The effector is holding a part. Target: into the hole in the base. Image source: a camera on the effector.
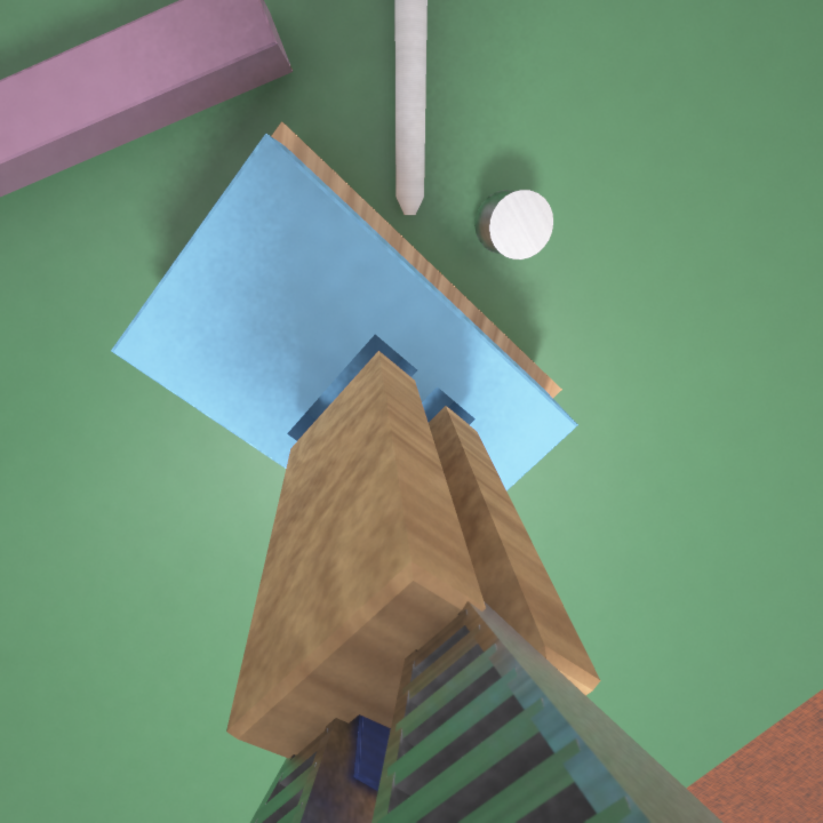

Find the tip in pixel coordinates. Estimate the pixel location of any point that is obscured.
(385, 437)
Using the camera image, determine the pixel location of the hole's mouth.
(382, 426)
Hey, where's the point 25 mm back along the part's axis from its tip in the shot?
(391, 489)
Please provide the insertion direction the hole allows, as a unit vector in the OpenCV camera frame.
[-0.09, -0.40, 0.91]
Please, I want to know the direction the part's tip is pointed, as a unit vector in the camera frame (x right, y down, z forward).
[-0.11, -0.43, 0.90]
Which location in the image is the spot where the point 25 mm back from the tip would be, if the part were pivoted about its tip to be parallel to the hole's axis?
(389, 486)
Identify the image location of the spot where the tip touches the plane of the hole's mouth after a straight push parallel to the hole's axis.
(383, 420)
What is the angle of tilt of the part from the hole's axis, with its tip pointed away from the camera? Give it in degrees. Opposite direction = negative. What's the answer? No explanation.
-2
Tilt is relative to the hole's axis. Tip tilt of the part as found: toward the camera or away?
As found, the tip is tilted 2° toward the camera.
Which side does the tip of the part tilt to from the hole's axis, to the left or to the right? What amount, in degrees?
1° left
